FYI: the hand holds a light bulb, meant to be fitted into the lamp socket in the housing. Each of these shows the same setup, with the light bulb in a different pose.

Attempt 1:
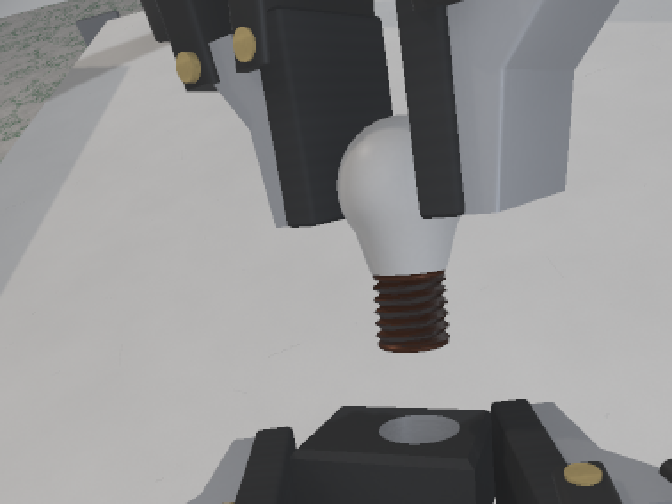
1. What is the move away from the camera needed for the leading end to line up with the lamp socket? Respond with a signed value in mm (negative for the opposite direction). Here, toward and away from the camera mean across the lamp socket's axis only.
0.0
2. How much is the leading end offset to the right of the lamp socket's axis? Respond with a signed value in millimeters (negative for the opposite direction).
0.0
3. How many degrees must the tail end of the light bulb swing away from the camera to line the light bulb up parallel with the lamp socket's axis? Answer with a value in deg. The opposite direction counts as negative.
0
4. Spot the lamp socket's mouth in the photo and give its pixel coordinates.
(419, 428)
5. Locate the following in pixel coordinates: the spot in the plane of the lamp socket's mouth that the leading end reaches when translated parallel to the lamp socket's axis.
(419, 428)

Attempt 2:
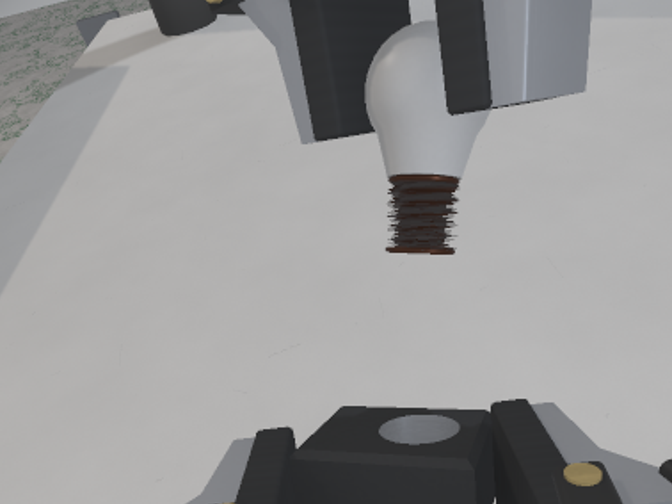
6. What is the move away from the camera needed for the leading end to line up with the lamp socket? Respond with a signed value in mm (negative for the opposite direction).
-5.5
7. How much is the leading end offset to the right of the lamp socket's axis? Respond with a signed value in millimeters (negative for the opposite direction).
+2.0
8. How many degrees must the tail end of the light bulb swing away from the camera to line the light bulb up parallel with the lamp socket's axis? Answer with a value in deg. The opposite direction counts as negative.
-4
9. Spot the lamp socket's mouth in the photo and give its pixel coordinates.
(419, 428)
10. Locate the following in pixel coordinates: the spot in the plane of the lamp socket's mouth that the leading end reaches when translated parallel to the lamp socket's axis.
(429, 416)
